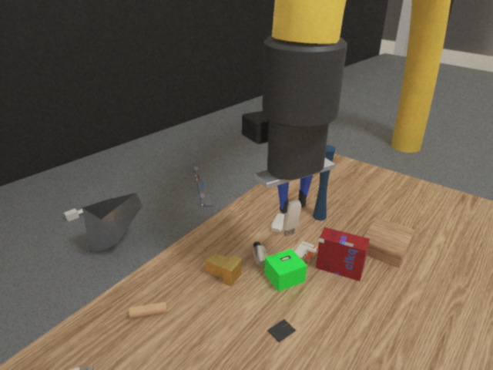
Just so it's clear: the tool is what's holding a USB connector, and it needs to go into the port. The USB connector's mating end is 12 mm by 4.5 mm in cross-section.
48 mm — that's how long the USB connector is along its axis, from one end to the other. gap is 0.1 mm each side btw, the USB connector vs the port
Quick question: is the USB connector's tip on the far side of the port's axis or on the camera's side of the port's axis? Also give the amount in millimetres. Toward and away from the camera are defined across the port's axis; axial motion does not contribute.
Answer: Camera's side, 3 mm
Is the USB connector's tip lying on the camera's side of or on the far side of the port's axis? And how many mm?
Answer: Camera's side, 3 mm
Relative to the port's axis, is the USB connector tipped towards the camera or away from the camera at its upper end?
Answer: Towards
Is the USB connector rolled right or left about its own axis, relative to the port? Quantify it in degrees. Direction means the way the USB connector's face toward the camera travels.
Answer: Unclear from this view: probably between 13° left and 23° right. A closer look or another angle would help.
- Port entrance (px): (285, 258)
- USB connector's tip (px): (288, 234)
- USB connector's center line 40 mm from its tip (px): (293, 208)
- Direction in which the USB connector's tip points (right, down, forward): [-0.05, 0.79, 0.61]
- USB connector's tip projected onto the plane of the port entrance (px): (287, 260)
